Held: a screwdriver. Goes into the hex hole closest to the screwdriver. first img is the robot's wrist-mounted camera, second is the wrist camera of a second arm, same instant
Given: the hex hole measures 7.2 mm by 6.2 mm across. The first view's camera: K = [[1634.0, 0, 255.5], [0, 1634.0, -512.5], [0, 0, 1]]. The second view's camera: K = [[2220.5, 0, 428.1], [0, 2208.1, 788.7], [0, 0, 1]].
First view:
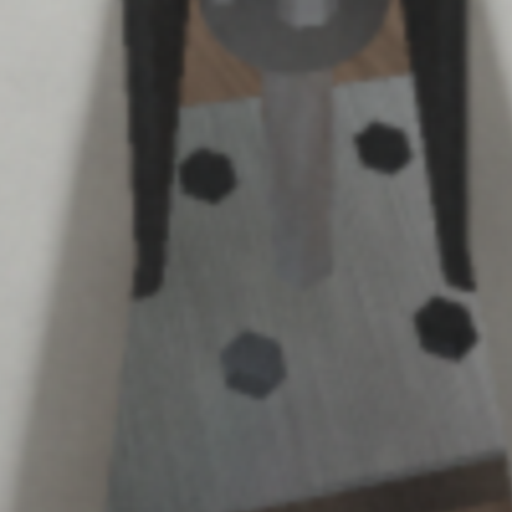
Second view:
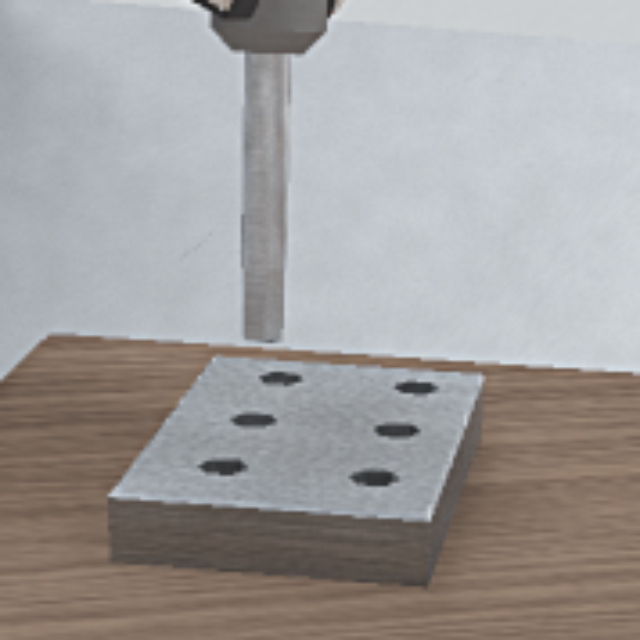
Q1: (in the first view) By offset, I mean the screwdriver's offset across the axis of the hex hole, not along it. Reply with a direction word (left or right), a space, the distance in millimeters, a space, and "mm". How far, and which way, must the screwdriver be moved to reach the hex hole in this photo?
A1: left 2.5 mm
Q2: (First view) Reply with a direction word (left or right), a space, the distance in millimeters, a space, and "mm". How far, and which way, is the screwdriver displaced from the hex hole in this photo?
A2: right 2.5 mm
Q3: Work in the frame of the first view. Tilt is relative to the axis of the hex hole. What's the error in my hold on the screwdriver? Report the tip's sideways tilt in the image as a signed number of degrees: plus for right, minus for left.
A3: 8°
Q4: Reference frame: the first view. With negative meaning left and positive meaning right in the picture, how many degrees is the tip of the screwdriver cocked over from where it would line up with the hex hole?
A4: 8°
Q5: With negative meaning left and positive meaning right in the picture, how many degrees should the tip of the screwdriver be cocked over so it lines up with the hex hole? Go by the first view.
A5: -8°
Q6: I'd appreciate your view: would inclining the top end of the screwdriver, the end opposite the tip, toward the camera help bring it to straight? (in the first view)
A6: No
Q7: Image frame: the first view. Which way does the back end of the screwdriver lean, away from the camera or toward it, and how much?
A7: Toward the camera, 4 degrees.
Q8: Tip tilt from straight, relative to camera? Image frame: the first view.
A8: 4° away from the camera.
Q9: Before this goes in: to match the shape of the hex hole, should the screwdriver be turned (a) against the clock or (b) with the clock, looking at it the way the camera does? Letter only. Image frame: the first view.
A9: a
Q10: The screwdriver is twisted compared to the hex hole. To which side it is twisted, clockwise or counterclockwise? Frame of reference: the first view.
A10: Clockwise
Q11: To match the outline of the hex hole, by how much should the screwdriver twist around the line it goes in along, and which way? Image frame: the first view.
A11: Anticlockwise, 14°.
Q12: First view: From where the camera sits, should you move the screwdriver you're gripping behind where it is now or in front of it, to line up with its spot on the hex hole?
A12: In front
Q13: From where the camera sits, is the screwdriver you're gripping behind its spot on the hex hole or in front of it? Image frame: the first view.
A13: Behind
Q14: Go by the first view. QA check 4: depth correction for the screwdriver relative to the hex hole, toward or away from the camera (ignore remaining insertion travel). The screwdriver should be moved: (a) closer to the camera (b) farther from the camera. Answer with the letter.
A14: a
